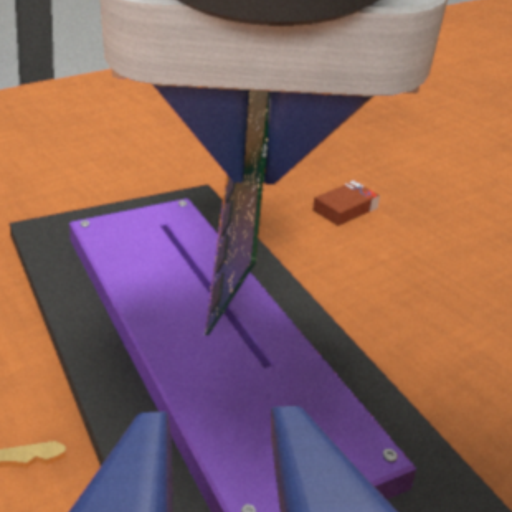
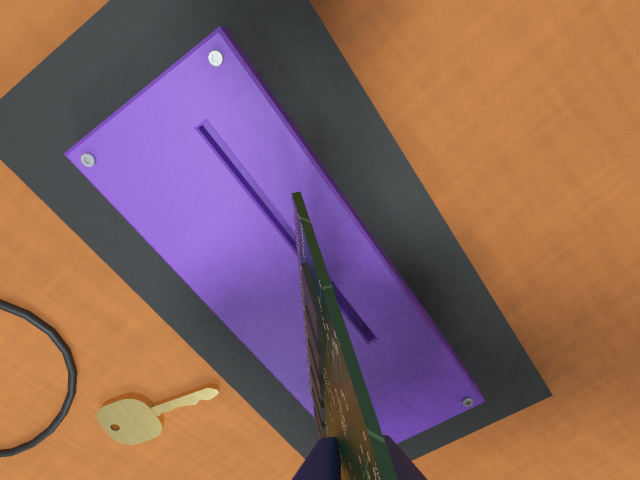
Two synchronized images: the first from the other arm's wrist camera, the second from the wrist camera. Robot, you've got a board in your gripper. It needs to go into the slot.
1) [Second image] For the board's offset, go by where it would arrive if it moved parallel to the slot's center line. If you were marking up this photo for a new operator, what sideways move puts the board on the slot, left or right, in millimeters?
Left, 3.9 mm
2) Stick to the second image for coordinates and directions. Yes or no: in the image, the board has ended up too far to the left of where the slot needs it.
No
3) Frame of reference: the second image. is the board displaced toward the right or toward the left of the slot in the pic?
toward the right
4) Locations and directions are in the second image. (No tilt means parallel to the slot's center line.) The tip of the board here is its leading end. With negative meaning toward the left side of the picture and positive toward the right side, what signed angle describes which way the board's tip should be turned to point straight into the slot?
+16°
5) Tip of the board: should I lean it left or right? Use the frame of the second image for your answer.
Right.
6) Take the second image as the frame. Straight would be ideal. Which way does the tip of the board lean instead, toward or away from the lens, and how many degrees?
Toward the lens, 24°
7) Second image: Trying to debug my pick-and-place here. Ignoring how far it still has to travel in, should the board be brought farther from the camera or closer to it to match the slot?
Closer
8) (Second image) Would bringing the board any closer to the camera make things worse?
No
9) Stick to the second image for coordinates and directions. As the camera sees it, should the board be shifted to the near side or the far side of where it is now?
the near side
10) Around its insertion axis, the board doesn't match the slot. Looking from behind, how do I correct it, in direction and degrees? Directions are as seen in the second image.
Counter-clockwise by 30°
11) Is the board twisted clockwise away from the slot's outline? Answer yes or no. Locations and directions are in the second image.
Yes
